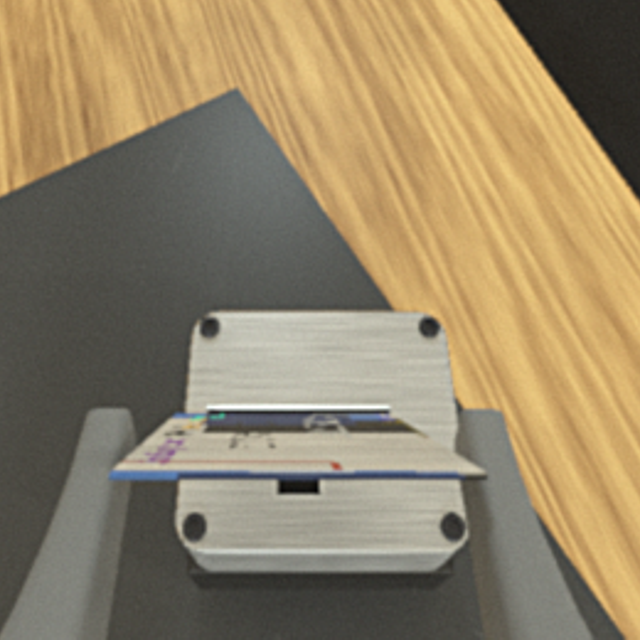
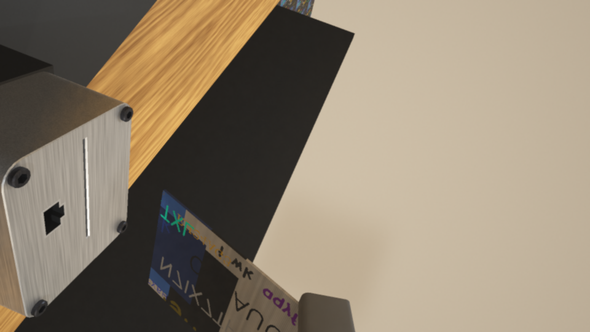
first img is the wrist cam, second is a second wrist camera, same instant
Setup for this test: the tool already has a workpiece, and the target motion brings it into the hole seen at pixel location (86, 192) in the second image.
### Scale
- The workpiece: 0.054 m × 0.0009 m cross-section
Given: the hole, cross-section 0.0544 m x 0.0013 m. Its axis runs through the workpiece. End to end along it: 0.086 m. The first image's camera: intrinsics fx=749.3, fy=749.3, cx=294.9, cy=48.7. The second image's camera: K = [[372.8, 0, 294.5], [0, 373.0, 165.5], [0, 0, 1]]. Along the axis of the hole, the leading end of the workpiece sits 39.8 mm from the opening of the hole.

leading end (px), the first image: [285, 415]
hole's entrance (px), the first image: [298, 410]
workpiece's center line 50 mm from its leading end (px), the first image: [291, 442]
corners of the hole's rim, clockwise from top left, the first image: [211, 407], [385, 407], [385, 412], [210, 412]
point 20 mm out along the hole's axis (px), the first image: [298, 389]
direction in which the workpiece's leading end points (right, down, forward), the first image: [-0.04, 0.36, 0.93]
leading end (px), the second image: [155, 241]
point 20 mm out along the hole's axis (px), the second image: [128, 210]
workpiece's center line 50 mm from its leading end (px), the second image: [250, 328]
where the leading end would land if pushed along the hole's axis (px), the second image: [64, 202]
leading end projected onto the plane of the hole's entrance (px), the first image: [286, 455]
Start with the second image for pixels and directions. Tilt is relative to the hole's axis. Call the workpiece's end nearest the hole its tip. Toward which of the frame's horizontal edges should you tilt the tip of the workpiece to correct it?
Toward the bottom edge
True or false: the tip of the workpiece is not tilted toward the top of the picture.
False
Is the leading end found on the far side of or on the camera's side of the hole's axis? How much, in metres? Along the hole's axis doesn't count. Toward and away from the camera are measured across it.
camera's side, 0.0106 m
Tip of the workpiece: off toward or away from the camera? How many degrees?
Away, 12°
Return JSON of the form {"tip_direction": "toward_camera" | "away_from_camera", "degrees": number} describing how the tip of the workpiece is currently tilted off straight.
{"tip_direction": "away_from_camera", "degrees": 12}
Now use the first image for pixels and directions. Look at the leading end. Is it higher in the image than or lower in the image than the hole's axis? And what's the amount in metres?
lower, 0.0123 m
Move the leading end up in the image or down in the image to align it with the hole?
up
